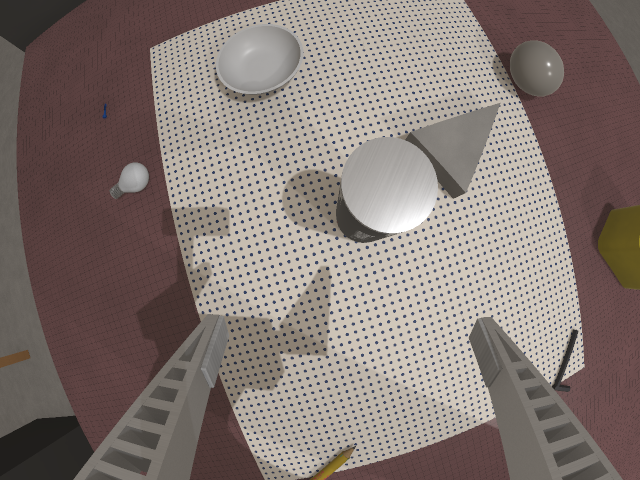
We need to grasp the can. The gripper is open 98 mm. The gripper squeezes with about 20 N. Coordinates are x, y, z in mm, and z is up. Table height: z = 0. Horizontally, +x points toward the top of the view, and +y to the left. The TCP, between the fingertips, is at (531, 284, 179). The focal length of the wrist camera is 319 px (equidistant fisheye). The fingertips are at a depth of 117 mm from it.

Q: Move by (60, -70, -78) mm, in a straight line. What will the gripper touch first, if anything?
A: The can

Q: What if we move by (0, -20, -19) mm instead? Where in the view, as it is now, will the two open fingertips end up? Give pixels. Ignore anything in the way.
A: (283, 318) and (492, 316)

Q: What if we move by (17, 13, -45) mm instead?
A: (229, 275) and (415, 279)

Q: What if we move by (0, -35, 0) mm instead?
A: (317, 328) and (539, 320)

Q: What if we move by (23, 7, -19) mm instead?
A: (223, 265) and (441, 270)
